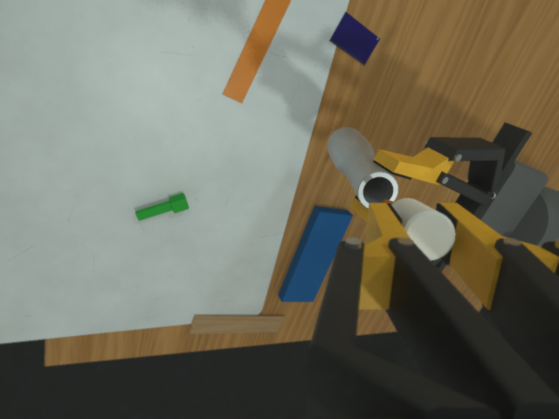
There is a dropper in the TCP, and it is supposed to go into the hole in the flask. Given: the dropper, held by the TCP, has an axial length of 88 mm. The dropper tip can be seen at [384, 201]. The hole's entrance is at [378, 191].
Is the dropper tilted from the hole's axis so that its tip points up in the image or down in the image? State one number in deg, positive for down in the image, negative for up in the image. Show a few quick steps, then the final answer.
Tip at [384, 201]
50 mm back along its center line: [404, 216]
If it were straight, that would be at [412, 240]
The difference has a component of 23.0 px up in the image
At about 2.12 px/mm, that's 23.0 / 2.12 = 10.8 mm
Its back end leans asin(10.8 / 50) = 12° that way, so its tip points down in the image
Answer: 12
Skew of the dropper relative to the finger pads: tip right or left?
Right
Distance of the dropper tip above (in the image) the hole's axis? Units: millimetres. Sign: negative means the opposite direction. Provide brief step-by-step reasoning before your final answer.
Tip at [384, 201], hole at [378, 191]
Gap along the axis ≈ 2.9 mm
Pushed straight in, it lands at [383, 199]
Its miss has a component of 7.9 px down in the image
Scale that way ≈ 1.69 px/mm
Offset = 7.9 / 1.69 = 4.7 mm
Answer: -4.7
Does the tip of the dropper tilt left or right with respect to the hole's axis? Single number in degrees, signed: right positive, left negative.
5
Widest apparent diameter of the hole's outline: 31 px
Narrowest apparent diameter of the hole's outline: 28 px
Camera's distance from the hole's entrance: 22.5 cm
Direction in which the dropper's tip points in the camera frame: [0.09, -0.16, 0.98]
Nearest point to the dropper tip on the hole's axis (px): [379, 193]
